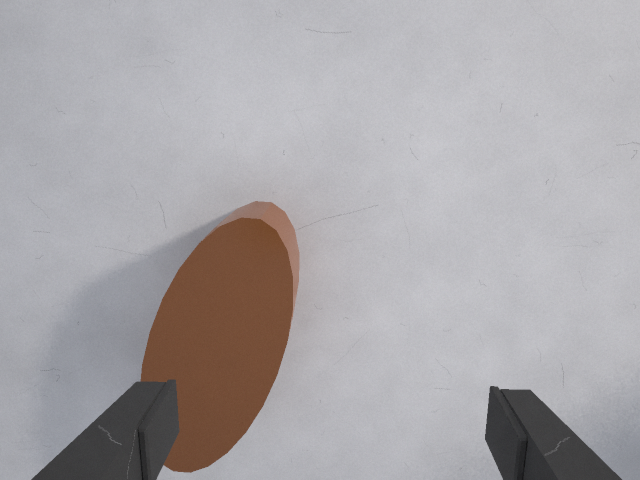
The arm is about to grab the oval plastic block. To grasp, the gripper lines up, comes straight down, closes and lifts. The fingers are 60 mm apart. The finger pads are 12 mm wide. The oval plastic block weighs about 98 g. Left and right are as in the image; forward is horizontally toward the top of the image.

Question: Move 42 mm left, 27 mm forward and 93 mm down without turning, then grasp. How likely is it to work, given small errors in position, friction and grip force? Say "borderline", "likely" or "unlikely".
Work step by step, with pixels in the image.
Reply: Open fingertips: (132, 192) and (299, 194)
Their height above the table: 9 mm
Way in: clear.
The fingers overlap it by 21 mm from their tips.
They only catch its edge, so the first finger pushes it aside.
Answer: unlikely

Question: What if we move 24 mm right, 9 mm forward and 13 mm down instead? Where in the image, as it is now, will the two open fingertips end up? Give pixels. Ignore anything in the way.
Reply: (302, 336) and (584, 342)

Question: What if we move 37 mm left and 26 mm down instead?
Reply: (59, 345) and (302, 349)

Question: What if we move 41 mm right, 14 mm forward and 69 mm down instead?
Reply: (367, 247) and (558, 250)

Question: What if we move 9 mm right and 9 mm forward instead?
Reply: (219, 366) and (536, 373)

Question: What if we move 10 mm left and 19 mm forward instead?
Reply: (117, 312) and (439, 318)
